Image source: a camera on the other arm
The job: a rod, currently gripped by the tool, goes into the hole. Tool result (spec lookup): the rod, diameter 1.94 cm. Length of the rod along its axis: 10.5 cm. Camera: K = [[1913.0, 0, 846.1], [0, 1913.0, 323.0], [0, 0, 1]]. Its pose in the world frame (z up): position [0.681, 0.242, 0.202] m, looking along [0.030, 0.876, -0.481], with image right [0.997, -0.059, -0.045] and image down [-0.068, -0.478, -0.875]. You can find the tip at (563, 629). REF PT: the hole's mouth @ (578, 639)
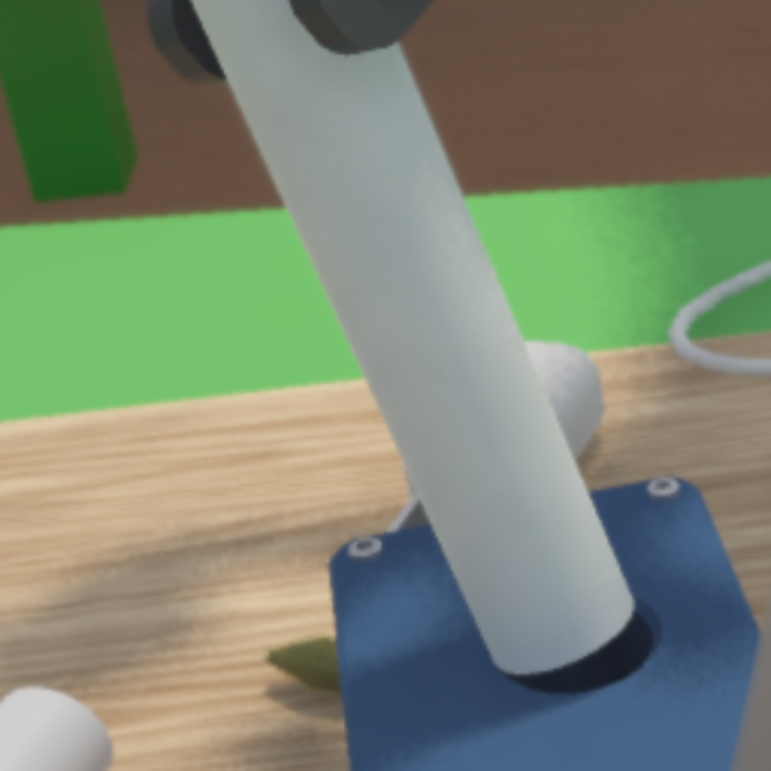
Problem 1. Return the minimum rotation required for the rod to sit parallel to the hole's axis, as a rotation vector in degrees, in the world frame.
[8, 15, 0]
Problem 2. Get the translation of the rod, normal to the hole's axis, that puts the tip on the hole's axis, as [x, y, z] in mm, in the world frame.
[1.4, 1.7, 0.0]
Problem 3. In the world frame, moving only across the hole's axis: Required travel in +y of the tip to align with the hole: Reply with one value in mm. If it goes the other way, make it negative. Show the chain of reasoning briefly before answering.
Move right ≈ 1.7 mm, along [0.99, 0.15, 0.00]
Move away from the camera ≈ 1.5 mm, along [-0.15, 0.99, 0.00]
y: 1.7 × 0.15 + 1.5 × 0.99 = 1.7 mm
Final answer: 1.7
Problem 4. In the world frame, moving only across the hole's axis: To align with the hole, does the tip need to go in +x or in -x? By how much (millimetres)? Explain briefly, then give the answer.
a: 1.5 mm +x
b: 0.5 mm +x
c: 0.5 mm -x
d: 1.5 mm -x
Move right ≈ 1.7 mm, along [0.99, 0.15, 0.00]
Move away from the camera ≈ 1.5 mm, along [-0.15, 0.99, 0.00]
x: 1.7 × 0.99 + 1.5 × -0.15 = 1.5 mm
Final answer: a
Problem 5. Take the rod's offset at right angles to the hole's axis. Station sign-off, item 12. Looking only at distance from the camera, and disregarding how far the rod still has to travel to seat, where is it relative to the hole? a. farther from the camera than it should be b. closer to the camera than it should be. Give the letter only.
b
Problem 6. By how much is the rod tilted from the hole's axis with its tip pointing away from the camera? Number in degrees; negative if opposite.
-11
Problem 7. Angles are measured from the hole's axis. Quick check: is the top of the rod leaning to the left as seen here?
Yes.
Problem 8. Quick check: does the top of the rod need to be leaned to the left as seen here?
No.
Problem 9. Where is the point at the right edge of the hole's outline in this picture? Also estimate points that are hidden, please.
(651, 626)
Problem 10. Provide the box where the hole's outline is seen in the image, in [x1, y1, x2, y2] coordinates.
[503, 593, 652, 687]
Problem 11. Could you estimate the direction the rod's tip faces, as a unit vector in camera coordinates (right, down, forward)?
[0.31, 0.88, 0.34]
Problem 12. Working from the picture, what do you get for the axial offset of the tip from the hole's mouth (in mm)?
3.0 mm
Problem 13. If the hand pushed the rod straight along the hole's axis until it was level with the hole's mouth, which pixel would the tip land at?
(566, 647)
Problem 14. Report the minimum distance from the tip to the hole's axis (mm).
2.2 mm
